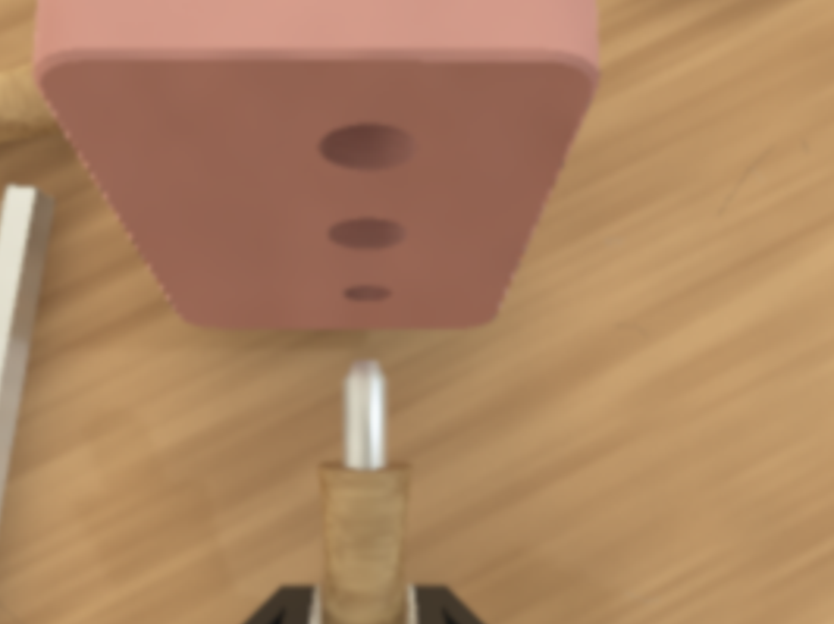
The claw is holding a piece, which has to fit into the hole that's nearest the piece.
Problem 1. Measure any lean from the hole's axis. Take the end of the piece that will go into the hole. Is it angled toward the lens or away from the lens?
Toward the lens
